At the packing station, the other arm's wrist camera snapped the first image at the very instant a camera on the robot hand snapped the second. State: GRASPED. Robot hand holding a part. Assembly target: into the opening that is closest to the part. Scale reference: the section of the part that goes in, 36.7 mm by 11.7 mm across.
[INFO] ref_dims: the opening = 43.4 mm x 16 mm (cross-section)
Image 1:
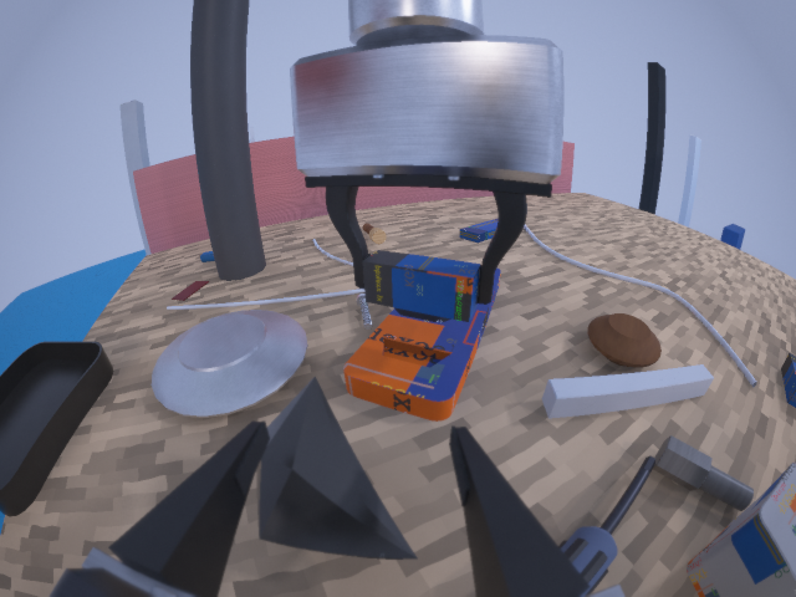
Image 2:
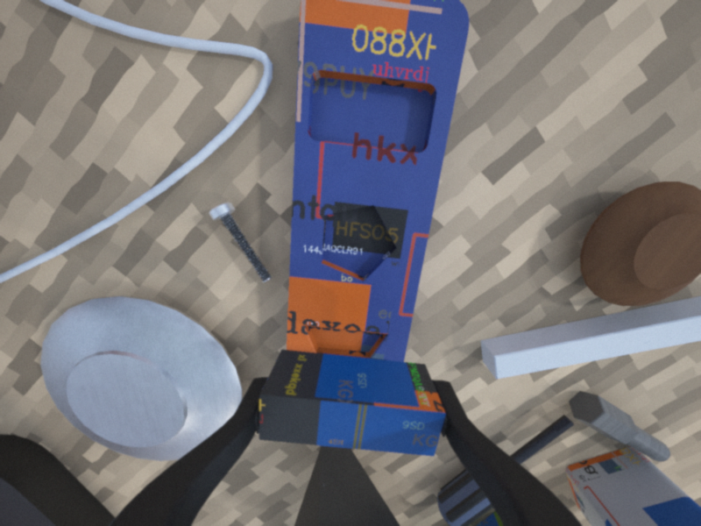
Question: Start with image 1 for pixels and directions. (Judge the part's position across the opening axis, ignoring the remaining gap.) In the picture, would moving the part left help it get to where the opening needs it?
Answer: Yes
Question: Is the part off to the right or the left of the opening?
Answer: It's off to the right.
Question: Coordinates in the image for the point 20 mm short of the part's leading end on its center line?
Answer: x=420, y=281
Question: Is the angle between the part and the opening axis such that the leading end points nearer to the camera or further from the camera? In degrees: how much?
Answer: 0.0°
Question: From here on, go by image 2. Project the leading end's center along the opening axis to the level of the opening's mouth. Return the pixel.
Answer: x=352, y=336
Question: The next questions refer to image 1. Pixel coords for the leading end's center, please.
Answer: x=420, y=314
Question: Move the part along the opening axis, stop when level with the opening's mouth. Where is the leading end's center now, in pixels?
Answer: x=420, y=349
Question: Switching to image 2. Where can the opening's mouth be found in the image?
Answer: x=344, y=344
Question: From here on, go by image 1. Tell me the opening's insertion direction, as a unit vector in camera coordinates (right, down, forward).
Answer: [0.04, 0.88, 0.48]
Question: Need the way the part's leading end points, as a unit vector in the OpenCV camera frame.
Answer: [0.04, 0.88, 0.48]
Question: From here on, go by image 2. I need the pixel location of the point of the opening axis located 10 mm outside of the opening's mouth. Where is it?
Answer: x=343, y=355
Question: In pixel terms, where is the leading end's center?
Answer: x=351, y=365
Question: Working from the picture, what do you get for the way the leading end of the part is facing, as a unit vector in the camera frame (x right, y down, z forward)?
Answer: [0.01, -0.29, 0.96]
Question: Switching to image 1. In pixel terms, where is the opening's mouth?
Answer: x=411, y=352
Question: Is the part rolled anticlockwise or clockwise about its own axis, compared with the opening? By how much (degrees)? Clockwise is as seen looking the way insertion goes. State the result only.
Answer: 0.2° clockwise
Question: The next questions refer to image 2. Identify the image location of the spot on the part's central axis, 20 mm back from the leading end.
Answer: x=350, y=400
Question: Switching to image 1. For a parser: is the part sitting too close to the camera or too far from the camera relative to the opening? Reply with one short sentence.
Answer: It is too far from the camera.
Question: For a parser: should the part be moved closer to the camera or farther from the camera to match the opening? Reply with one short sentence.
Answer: It should be moved closer to the camera.
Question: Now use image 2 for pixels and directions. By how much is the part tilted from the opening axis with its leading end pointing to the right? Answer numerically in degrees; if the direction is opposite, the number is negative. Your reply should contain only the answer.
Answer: 0.0
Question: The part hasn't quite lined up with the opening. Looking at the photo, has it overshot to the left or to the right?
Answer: It has overshot to the right.
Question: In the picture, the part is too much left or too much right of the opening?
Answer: Too much right
